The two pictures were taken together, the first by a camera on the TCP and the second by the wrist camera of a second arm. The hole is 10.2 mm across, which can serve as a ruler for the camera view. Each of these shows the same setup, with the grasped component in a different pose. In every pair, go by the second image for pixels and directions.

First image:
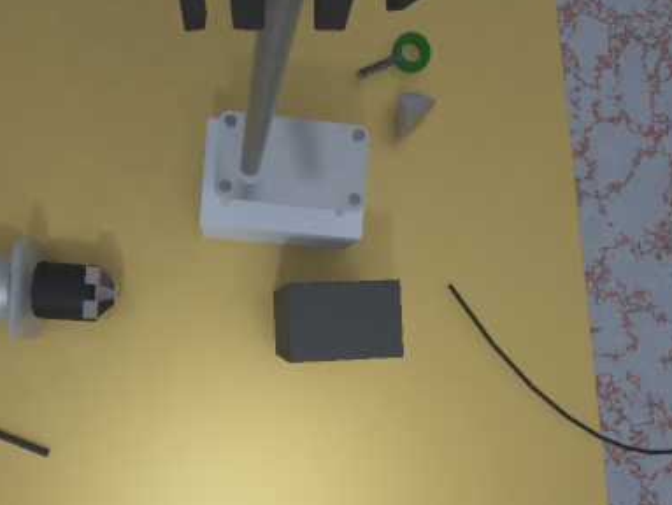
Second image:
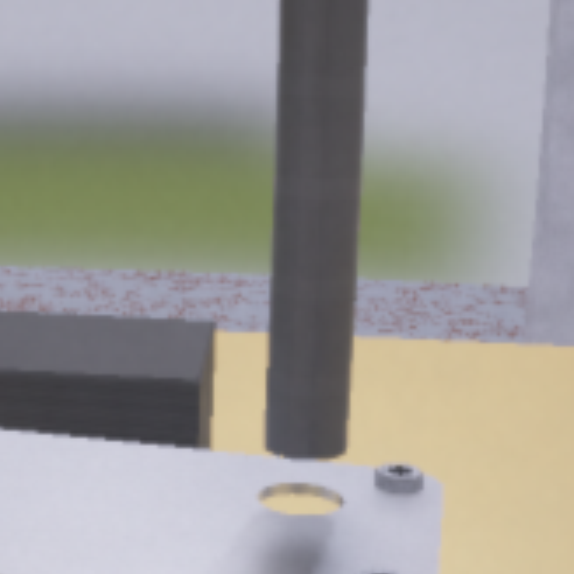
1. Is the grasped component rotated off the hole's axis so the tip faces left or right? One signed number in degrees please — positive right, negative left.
+1

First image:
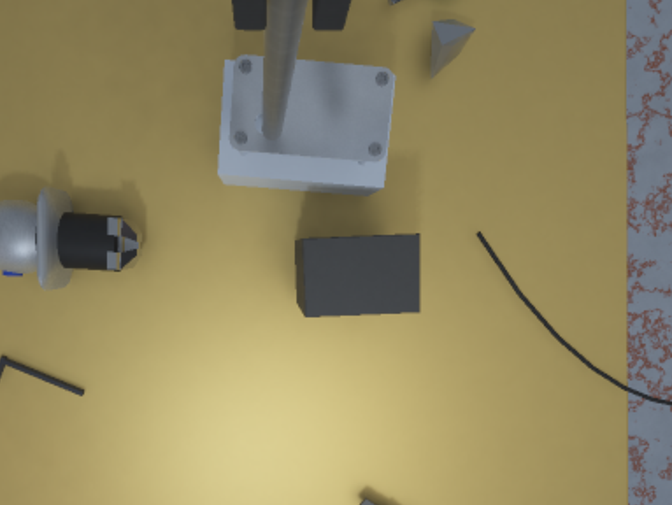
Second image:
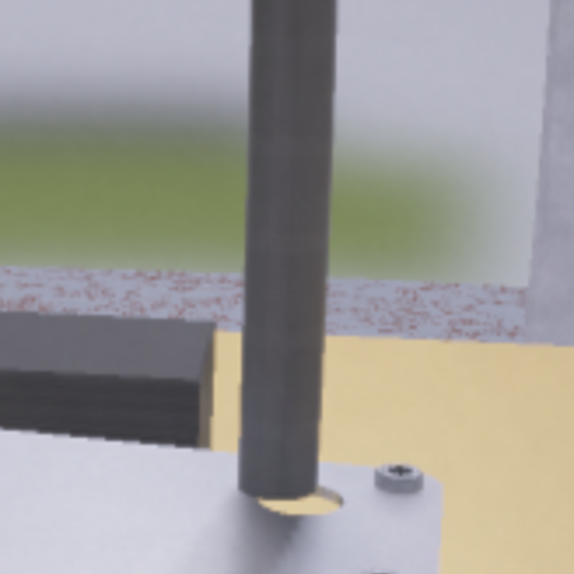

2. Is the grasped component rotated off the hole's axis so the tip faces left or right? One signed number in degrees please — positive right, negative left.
+1

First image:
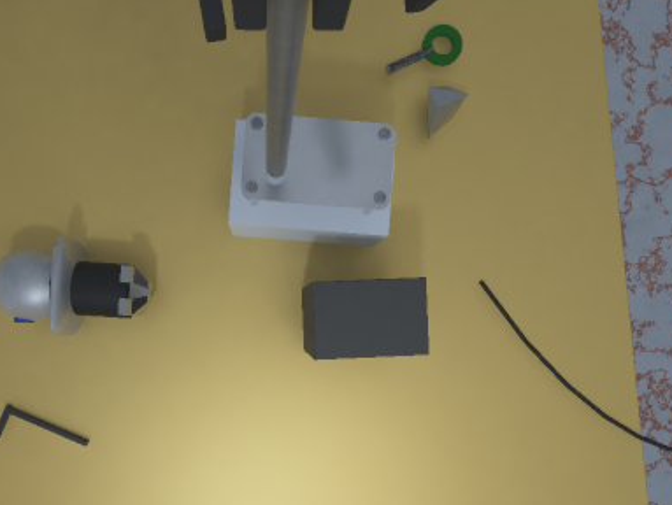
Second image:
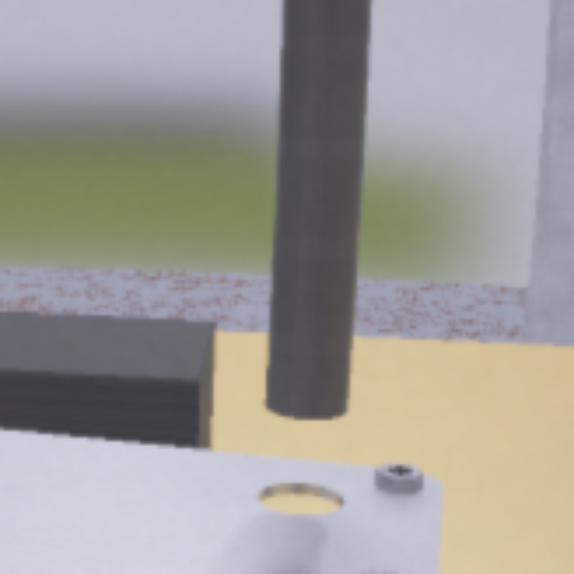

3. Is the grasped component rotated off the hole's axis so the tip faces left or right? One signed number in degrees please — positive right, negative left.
0
